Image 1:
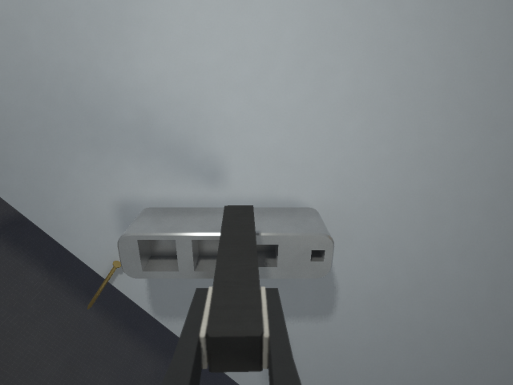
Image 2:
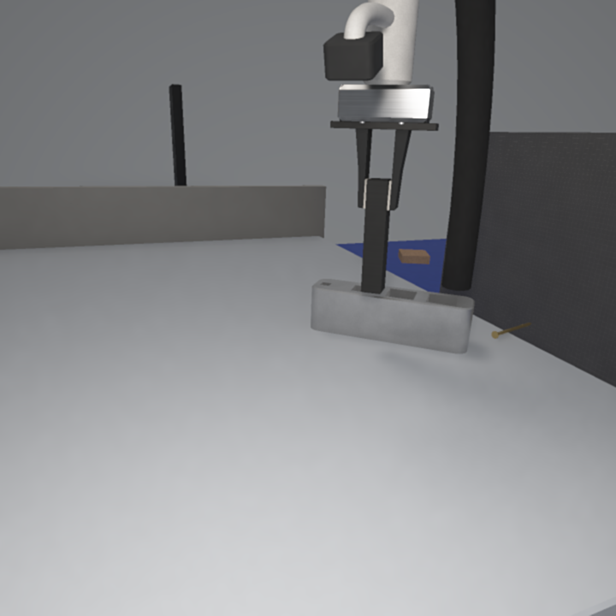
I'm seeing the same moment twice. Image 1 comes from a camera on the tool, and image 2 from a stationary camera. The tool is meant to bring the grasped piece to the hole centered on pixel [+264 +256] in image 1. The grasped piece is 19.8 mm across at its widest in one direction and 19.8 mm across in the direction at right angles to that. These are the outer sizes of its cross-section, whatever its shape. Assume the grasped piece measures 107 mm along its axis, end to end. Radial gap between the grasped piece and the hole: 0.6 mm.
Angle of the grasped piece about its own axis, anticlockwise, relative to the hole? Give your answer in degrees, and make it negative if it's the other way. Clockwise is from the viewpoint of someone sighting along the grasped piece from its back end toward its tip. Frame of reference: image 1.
0.0
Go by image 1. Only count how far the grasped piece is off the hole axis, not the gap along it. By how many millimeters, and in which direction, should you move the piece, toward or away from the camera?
40.2 mm away from the camera
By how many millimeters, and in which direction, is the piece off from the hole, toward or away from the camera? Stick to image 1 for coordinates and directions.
40.2 mm toward the camera
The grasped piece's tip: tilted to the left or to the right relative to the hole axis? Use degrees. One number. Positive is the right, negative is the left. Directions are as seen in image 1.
-1.1
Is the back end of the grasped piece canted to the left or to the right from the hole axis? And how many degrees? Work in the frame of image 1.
1.1° right
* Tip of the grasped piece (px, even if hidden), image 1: [239, 217]
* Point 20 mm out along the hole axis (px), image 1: [266, 271]
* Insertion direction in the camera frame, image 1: [0.00, -0.36, 0.93]
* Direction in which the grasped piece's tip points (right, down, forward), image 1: [-0.02, -0.36, 0.93]
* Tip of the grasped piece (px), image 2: [372, 290]
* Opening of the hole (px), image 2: [362, 288]
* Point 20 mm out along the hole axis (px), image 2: [363, 271]
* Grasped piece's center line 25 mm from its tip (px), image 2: [374, 266]
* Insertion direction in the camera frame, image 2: [-0.03, 0.94, 0.34]
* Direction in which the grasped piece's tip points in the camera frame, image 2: [-0.01, 0.94, 0.33]
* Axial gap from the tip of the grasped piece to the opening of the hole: 11.9 mm
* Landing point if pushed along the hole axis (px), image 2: [371, 302]
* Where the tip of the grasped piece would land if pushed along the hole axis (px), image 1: [239, 210]
